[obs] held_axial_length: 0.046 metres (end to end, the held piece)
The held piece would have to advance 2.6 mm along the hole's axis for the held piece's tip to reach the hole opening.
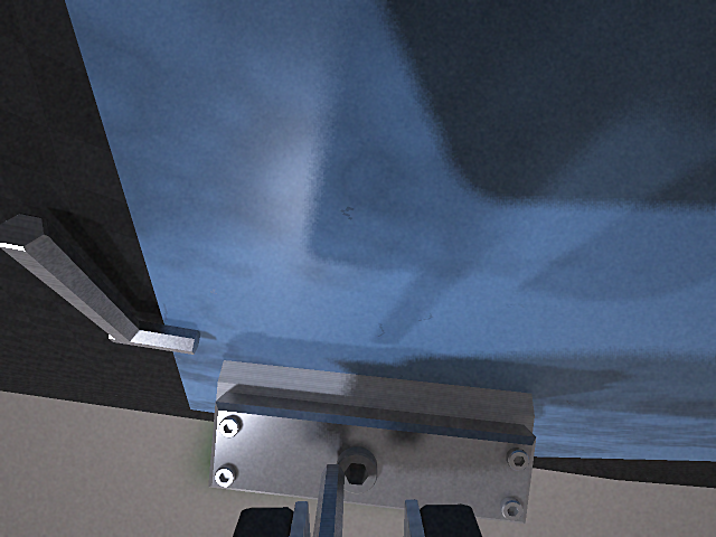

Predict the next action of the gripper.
Tilt the held piece's tail end 2° left and 3° towards the camera, pivoting on its tip. Roll it 6° clockwise, as seen from its tail end. Shift the held piece 6.1 mm right and 1.3 mm away from the camera. Then push it straight in.
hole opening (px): (356, 474)
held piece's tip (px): (333, 472)
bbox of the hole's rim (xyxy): [344, 463, 368, 485]
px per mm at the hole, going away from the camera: 3.7
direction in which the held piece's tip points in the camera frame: [-0.01, -0.11, 0.99]
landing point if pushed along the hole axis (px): (334, 466)
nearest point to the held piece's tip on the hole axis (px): (356, 480)
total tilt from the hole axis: 4°
